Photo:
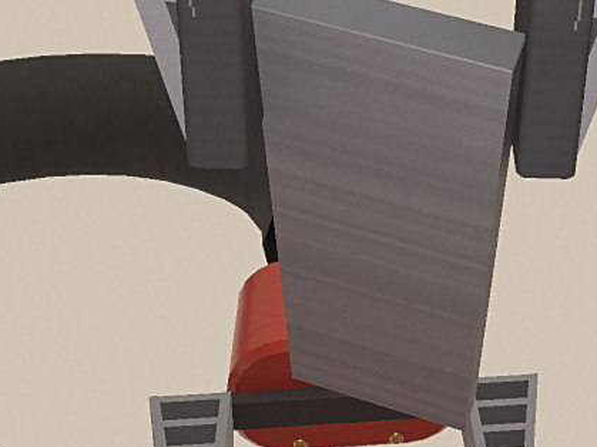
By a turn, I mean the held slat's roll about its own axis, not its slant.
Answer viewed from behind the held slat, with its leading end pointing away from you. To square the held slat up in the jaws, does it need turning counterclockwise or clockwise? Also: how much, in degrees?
17.3° counterclockwise
